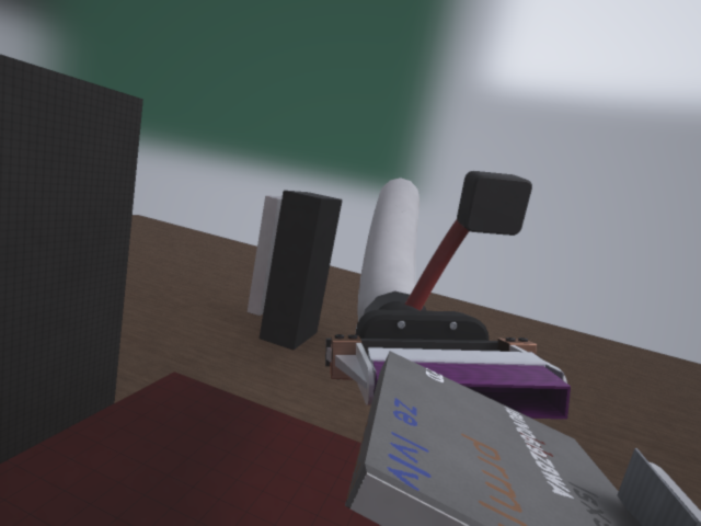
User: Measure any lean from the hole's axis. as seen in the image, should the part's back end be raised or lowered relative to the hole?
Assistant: it should be lowered.

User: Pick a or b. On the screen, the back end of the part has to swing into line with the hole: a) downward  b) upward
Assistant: a

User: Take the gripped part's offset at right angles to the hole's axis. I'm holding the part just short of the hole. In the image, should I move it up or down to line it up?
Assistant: down

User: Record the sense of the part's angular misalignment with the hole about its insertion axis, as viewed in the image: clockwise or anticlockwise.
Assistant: clockwise

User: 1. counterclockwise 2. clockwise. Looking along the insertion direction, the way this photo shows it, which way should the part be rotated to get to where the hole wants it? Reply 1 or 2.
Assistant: 1

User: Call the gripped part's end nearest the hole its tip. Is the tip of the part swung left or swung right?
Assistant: It's swung right.

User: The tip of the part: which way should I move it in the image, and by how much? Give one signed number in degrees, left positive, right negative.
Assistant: 10°

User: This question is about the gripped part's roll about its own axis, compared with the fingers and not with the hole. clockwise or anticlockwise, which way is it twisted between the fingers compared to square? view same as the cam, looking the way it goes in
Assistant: clockwise

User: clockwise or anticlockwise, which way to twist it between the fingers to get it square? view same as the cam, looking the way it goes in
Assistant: anticlockwise

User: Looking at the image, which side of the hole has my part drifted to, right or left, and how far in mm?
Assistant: Left, 3.5 mm
